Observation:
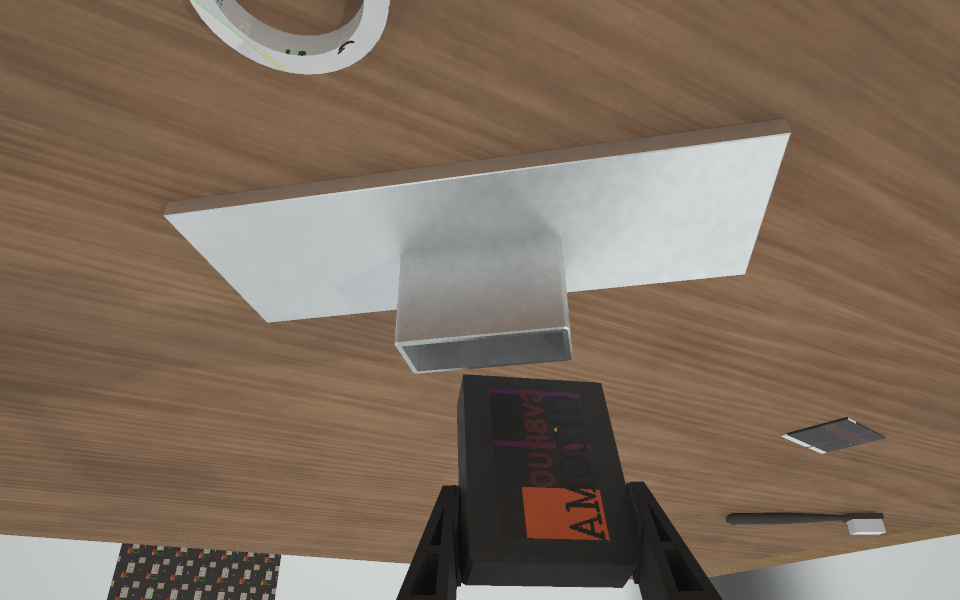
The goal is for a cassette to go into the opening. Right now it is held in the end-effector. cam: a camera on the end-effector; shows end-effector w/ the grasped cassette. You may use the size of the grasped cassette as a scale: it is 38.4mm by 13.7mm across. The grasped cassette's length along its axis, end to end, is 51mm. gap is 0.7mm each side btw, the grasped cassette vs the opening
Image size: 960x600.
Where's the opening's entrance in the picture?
[485, 352]

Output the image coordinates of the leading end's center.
[527, 391]

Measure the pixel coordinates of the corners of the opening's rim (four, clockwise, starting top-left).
[401, 346], [562, 331], [566, 358], [417, 371]

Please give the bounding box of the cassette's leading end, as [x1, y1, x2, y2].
[460, 374, 596, 408]

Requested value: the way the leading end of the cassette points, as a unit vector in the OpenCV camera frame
[-0.05, -0.68, 0.73]

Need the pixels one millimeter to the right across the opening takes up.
4.0

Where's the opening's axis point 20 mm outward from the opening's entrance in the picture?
[486, 428]

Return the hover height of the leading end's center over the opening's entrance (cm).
0.18 cm

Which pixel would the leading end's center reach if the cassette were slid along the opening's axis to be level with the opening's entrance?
[527, 385]

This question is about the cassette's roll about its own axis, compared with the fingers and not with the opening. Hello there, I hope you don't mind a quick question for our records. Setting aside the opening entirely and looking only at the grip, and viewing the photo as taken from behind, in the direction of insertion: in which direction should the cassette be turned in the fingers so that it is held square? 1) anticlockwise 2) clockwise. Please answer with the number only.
1

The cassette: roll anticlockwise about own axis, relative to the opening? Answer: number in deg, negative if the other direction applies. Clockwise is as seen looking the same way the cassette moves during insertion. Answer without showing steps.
-19

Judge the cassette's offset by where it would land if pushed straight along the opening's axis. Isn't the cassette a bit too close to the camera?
No

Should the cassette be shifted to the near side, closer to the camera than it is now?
Yes

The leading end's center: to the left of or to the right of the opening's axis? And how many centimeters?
Right, 1.08 cm

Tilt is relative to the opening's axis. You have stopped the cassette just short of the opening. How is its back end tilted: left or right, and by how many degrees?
Right, 3°

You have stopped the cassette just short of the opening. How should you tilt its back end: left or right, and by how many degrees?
Left, 3°

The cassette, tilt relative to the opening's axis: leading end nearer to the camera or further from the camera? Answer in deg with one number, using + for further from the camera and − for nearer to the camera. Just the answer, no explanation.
+16

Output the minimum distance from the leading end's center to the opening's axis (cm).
2.42 cm
